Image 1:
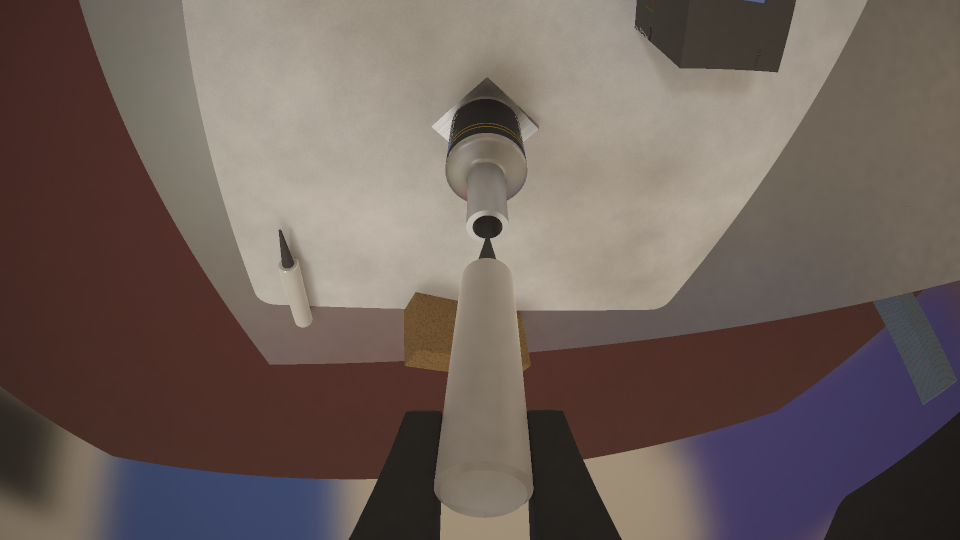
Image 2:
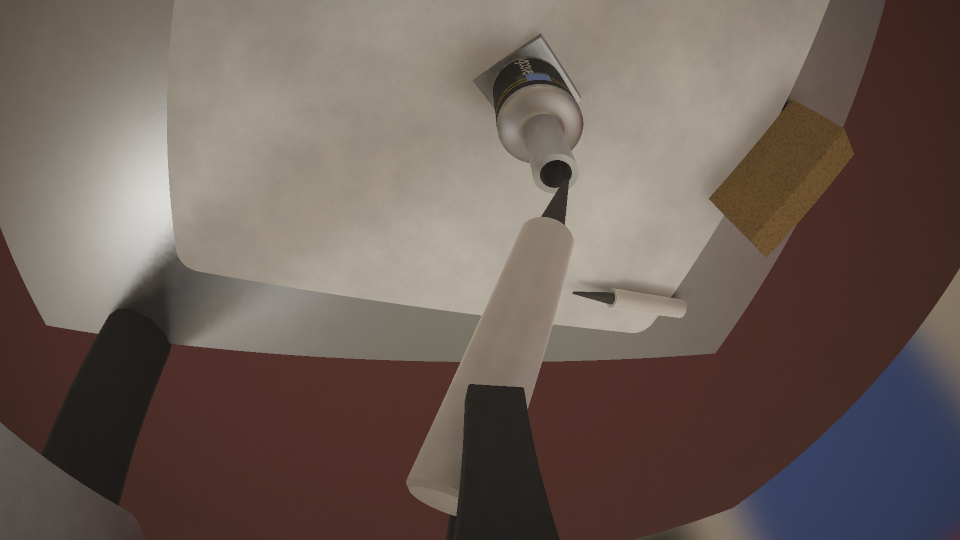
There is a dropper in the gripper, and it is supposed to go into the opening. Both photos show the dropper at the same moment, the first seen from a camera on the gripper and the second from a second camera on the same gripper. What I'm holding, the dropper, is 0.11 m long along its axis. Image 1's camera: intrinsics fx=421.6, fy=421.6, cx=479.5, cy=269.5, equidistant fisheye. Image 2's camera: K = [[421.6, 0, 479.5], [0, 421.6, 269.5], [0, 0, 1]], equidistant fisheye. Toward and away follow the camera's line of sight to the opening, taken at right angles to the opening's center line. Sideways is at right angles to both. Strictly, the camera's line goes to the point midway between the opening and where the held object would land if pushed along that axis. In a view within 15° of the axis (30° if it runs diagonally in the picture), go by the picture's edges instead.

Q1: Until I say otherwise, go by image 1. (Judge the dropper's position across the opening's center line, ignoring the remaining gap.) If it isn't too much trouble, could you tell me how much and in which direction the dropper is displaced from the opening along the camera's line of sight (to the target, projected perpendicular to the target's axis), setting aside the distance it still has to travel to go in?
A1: 3.1 mm away from the camera
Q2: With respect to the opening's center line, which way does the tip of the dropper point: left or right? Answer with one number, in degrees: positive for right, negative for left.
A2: 0.6
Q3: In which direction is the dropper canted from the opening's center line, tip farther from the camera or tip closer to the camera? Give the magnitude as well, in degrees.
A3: Farther, 19.5°
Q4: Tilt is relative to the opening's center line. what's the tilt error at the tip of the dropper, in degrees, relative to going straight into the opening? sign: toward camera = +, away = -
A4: -19.5°
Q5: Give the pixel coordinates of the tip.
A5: [487, 239]
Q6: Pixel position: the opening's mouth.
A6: [487, 227]
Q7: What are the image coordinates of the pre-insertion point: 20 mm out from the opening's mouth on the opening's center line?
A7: [488, 263]
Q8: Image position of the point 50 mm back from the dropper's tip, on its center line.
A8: [486, 305]
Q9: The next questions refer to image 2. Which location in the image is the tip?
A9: [566, 180]
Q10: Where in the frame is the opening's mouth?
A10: [555, 174]
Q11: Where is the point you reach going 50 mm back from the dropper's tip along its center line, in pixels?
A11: [534, 274]
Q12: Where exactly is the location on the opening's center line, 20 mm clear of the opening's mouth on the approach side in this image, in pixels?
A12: [565, 207]
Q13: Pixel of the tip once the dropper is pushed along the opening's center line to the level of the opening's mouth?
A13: [564, 175]
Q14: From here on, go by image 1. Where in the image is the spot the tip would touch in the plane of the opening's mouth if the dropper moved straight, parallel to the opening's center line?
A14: [487, 233]
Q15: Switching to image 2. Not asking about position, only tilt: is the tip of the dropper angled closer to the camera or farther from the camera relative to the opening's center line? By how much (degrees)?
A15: Farther, 8.9°
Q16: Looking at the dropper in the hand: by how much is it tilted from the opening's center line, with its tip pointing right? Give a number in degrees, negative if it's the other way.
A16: 17.4
